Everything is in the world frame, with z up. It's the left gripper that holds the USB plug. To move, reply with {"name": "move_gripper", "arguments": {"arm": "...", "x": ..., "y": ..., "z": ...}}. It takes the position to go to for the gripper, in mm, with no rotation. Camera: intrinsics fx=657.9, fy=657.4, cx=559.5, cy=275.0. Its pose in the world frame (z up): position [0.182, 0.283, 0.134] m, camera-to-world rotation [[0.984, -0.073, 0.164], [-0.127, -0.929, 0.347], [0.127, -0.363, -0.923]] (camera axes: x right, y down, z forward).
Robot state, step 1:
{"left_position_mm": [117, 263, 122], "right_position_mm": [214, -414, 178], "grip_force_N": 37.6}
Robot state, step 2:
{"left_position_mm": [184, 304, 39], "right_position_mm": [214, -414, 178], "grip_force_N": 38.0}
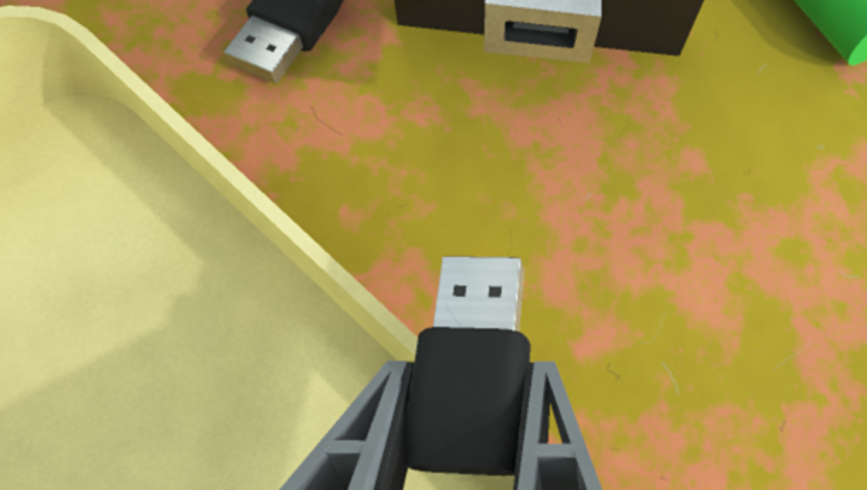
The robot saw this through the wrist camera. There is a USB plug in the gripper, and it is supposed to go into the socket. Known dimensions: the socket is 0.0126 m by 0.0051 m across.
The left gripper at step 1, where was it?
[117, 263, 122]

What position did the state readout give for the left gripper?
[184, 304, 39]
